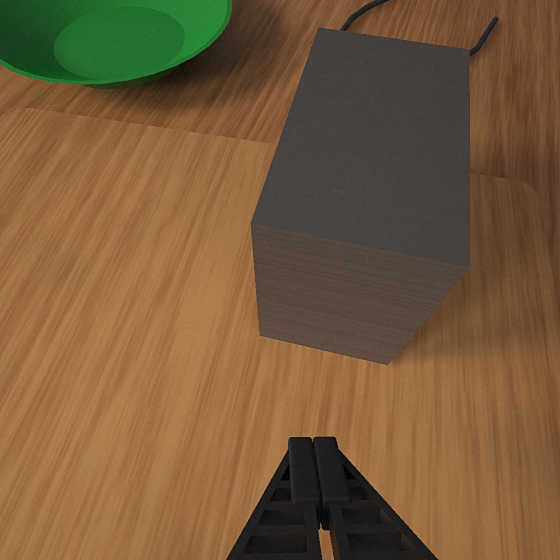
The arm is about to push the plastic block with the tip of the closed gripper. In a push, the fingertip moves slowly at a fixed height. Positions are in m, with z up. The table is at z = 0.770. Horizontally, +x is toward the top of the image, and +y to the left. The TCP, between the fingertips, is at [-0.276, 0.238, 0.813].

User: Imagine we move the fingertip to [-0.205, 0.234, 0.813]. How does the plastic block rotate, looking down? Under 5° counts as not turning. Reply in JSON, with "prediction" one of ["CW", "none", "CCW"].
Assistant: {"prediction": "CW"}
